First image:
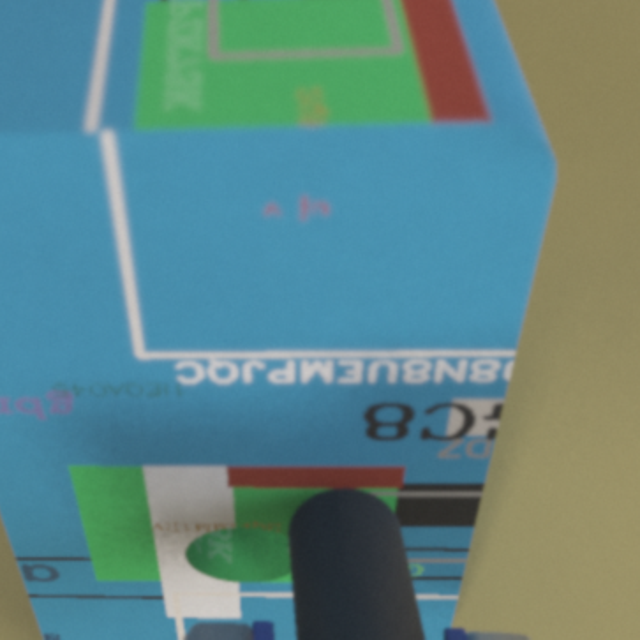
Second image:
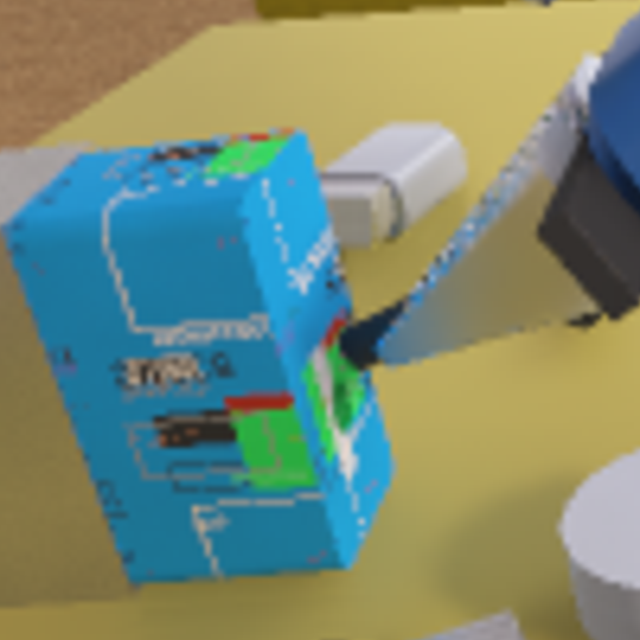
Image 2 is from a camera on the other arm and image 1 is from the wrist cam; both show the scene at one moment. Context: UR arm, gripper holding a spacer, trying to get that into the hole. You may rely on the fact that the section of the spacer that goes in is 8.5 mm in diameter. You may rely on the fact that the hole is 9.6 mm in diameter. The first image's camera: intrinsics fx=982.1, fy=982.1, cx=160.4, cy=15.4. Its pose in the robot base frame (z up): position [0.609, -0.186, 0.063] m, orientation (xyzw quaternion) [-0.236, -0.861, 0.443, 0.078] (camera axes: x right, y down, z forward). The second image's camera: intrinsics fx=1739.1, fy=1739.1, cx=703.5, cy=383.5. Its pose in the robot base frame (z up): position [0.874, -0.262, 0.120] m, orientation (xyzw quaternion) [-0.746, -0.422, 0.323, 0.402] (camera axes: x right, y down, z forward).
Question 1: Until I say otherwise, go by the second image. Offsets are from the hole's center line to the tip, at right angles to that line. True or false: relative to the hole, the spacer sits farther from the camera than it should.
True
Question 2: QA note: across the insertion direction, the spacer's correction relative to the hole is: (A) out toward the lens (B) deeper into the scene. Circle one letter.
A
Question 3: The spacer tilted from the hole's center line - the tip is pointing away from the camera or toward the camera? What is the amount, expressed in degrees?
10.0° away
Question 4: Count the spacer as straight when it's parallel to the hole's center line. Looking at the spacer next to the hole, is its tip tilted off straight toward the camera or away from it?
Its tip is tilted off away from the camera.
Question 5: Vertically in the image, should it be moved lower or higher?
Lower
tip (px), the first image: (344, 535)
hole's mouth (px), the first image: (244, 556)
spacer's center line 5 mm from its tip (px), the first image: (352, 589)
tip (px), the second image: (352, 350)
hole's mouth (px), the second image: (341, 407)
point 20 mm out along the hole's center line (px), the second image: (449, 398)
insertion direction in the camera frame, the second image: [-0.99, 0.08, 0.14]
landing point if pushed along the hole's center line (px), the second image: (343, 351)
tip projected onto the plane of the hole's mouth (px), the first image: (341, 512)
